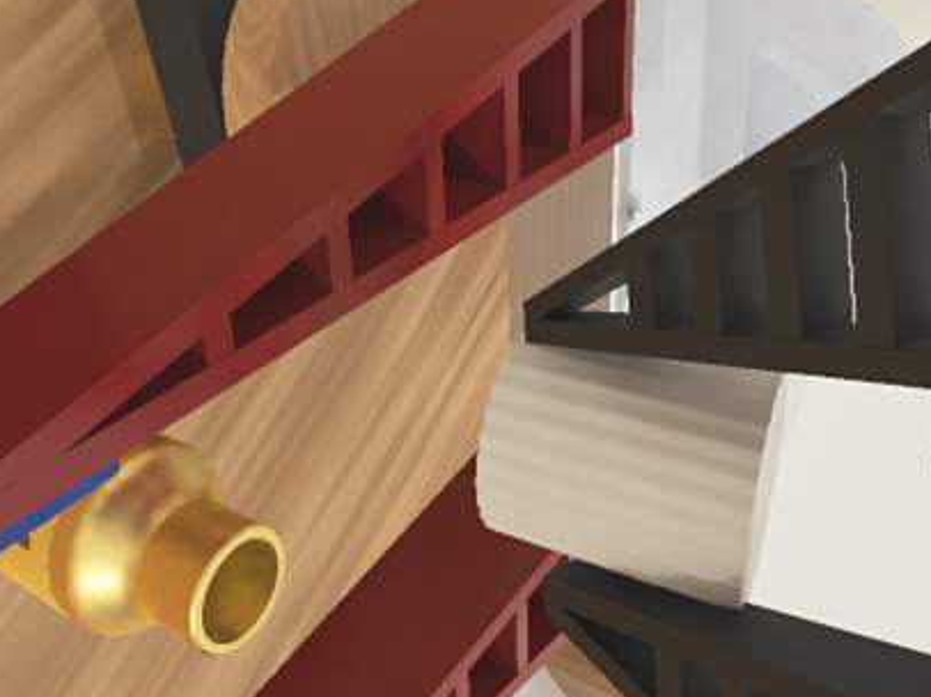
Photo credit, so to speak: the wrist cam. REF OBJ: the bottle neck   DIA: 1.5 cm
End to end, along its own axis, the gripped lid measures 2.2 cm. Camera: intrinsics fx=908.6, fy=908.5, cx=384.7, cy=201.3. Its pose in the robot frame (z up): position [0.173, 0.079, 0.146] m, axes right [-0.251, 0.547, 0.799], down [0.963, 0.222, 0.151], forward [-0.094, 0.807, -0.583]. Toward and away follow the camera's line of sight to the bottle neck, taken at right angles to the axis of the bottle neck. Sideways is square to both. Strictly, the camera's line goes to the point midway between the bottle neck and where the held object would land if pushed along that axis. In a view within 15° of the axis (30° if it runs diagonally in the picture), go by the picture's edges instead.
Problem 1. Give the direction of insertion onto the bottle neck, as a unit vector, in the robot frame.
[0.00, 0.00, -1.00]
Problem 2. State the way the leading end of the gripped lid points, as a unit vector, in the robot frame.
[0.03, -0.12, -0.99]
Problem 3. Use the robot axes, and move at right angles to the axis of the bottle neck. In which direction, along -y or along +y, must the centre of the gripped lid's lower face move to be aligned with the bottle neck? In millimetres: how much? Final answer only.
+y, 2.5 mm
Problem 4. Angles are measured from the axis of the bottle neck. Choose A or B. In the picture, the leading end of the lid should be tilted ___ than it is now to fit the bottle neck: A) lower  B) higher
B
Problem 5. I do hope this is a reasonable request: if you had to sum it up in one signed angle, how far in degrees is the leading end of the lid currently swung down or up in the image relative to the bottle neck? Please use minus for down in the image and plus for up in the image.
-3.6°
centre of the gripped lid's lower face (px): (519,422)
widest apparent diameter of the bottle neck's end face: 142 px
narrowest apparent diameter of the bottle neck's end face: 76 px
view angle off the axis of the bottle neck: 54.1 degrees
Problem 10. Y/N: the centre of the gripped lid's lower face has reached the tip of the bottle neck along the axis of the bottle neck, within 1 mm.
no
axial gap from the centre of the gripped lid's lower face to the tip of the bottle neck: 29.9 mm
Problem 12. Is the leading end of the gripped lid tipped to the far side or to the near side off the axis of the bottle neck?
near side
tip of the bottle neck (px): (241,590)
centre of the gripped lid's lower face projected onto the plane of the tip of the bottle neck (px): (292,347)
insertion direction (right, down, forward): [-0.80, -0.15, 0.58]
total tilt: 7.0 degrees
